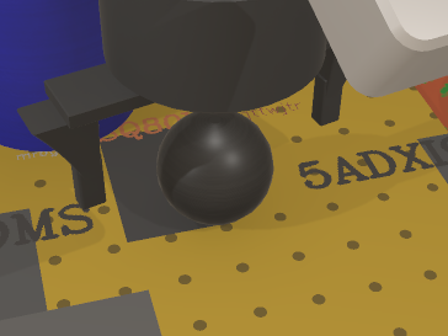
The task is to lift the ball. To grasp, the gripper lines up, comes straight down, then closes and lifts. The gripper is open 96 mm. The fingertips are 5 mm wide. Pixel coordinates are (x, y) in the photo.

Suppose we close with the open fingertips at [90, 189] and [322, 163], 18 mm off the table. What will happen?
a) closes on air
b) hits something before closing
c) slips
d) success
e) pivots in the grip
d
